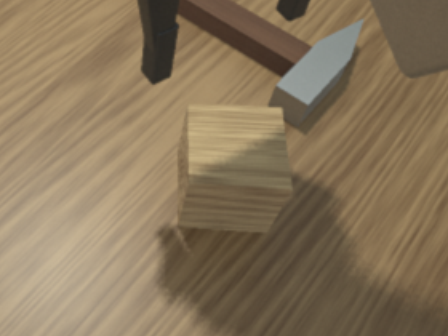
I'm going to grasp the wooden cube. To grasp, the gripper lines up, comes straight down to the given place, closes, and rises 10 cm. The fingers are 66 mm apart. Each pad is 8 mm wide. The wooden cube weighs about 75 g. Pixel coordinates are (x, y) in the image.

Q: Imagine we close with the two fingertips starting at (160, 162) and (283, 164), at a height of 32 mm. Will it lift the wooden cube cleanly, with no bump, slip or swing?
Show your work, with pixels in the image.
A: Way in: clear.
The fingers overlap it by 19 mm from their tips.
Width at the pads: 50 mm
Once gripped, the pads press on it head-on.
Weight: about 75 g
Center of mass: (228, 168), 1 mm horizontally from the middle of where it's gripped
The pads can hold that.
Answer: Yes
